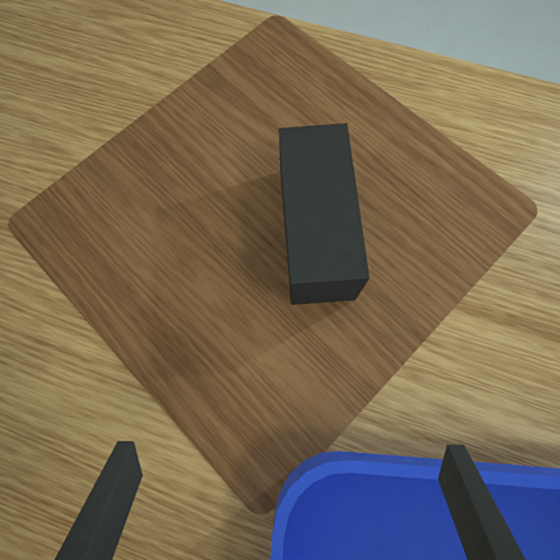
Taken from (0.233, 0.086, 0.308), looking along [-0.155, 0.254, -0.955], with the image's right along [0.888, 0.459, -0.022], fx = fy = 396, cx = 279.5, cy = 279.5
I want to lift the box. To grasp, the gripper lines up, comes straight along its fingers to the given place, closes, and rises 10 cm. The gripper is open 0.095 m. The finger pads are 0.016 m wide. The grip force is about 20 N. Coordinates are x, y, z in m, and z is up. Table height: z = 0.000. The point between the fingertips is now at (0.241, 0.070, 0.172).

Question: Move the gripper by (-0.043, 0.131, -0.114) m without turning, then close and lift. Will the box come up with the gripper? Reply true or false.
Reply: true

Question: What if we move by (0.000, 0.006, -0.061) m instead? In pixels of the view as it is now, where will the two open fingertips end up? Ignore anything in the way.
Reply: (193, 428) and (398, 430)

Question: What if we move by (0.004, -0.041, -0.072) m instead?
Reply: (153, 527) and (359, 530)
